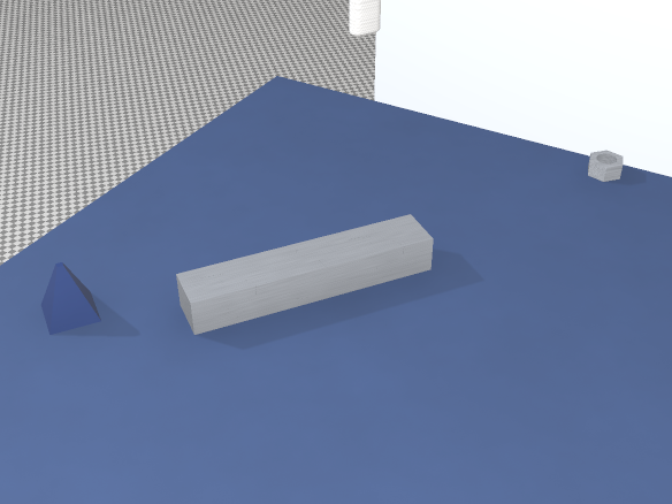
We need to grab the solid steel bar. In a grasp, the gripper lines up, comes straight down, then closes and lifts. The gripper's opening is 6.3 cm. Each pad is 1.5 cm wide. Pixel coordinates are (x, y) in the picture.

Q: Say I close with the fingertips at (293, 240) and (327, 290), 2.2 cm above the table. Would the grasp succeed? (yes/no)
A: yes
